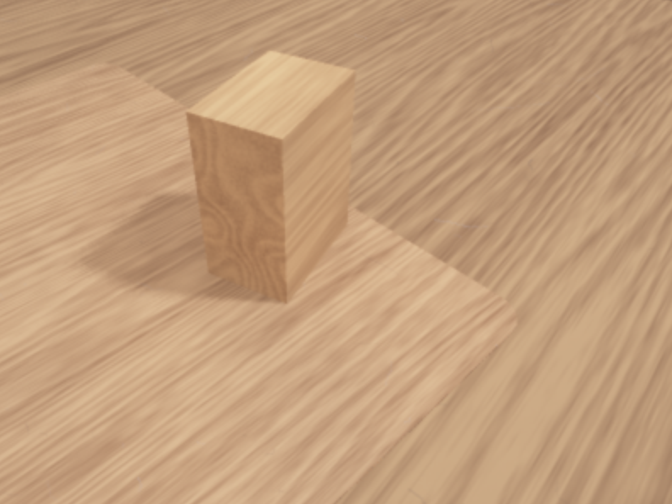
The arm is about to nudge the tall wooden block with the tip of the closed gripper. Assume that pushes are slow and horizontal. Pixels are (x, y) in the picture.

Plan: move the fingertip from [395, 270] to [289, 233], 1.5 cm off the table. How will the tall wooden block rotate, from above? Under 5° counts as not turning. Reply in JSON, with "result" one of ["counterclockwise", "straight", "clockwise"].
{"result": "clockwise"}
